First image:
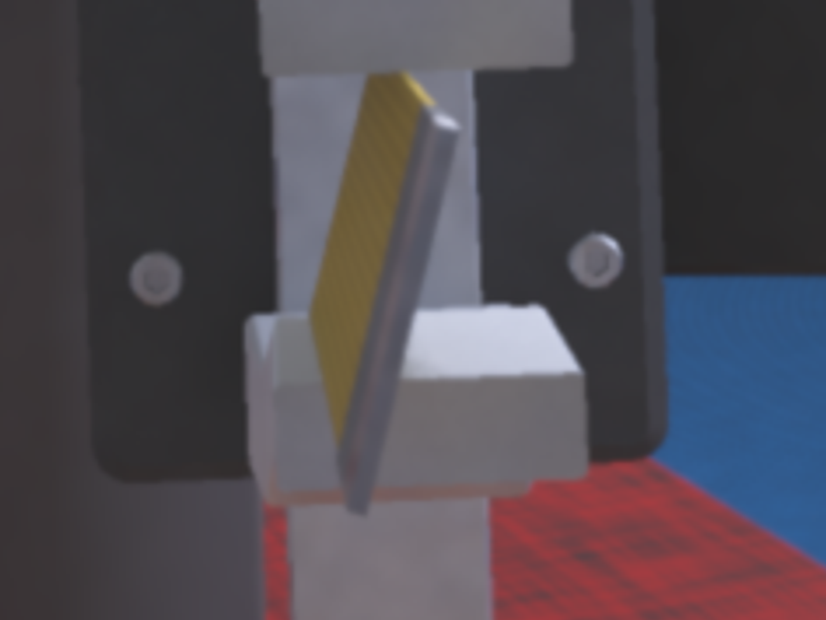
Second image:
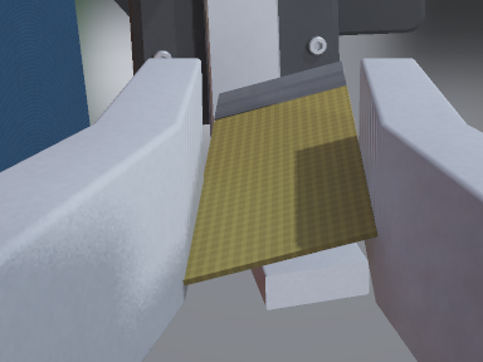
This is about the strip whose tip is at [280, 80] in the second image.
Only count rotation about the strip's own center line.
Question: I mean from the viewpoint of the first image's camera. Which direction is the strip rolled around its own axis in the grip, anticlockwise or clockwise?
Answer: Clockwise
